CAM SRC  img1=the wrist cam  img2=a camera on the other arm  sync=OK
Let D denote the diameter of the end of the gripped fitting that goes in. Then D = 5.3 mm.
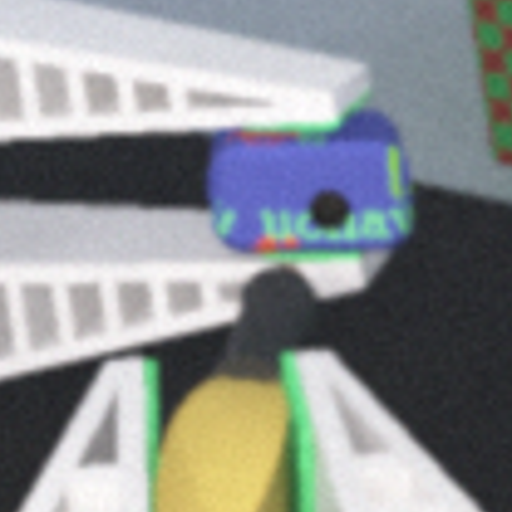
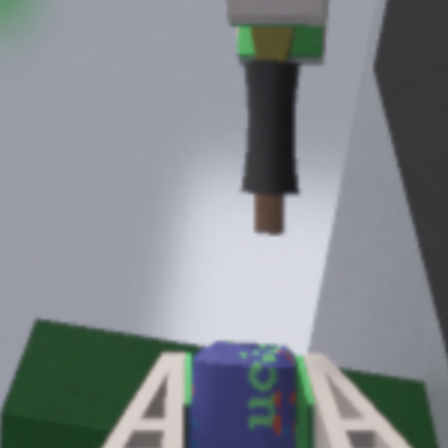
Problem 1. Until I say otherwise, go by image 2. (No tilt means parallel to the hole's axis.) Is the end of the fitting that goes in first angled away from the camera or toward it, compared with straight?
away
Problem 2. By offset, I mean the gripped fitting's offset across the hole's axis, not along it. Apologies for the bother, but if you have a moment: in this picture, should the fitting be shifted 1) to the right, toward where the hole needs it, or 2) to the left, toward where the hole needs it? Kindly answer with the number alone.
2
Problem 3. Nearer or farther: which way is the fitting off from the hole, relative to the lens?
Nearer
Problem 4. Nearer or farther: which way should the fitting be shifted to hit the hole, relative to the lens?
Farther
